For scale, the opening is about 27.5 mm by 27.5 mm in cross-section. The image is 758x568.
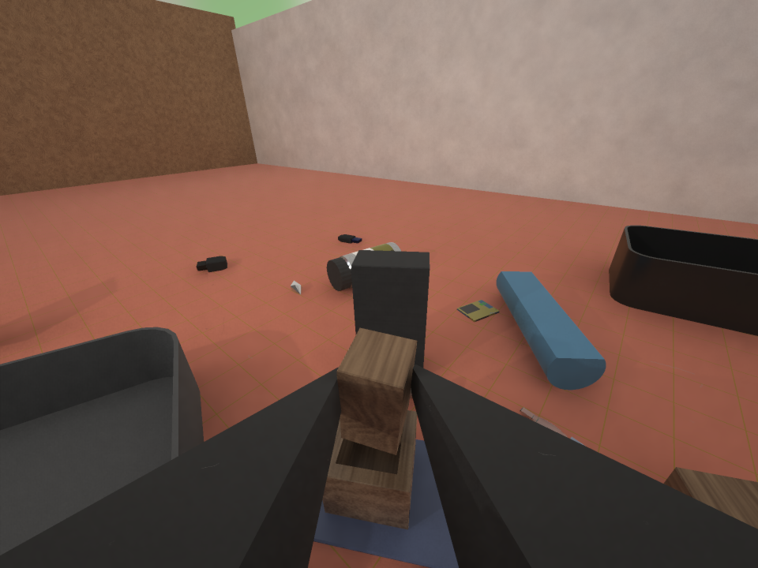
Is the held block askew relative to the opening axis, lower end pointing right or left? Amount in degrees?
3° left
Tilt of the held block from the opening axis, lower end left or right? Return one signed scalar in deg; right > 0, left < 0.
-3
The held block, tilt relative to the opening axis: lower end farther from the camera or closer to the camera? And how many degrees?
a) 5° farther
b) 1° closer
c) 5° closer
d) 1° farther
a
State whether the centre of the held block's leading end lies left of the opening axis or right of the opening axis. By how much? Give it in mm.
2.5 mm right
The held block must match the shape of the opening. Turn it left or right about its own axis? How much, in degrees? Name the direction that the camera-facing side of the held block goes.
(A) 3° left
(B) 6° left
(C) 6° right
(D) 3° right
C
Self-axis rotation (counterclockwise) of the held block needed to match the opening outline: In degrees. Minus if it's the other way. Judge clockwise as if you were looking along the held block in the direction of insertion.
6
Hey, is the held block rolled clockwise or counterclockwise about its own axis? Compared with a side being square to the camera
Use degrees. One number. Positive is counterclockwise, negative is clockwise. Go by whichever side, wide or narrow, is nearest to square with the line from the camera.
-15
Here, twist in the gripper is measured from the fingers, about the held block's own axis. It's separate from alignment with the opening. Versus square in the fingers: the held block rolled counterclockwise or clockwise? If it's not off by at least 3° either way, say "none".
Clockwise
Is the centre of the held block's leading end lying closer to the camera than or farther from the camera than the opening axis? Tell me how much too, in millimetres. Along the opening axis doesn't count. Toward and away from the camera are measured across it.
2.4 mm farther
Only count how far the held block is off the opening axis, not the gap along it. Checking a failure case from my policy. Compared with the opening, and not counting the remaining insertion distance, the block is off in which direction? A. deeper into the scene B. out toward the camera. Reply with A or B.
A
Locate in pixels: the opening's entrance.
(372, 439)
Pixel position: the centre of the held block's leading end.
(376, 421)
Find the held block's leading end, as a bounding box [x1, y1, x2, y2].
[342, 393, 407, 454]
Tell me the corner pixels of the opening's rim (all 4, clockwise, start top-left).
(351, 411), (404, 419), (397, 474), (335, 463)
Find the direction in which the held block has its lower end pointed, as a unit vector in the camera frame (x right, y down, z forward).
[-0.03, 0.84, 0.55]
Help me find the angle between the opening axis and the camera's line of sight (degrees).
35
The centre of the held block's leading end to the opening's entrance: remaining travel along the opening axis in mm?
9.8 mm
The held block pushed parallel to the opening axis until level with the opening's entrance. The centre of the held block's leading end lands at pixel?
(377, 434)
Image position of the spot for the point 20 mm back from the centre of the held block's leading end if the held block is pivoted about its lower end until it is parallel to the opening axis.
(375, 390)
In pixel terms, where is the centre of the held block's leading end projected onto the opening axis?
(371, 426)
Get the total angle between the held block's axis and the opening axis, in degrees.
5
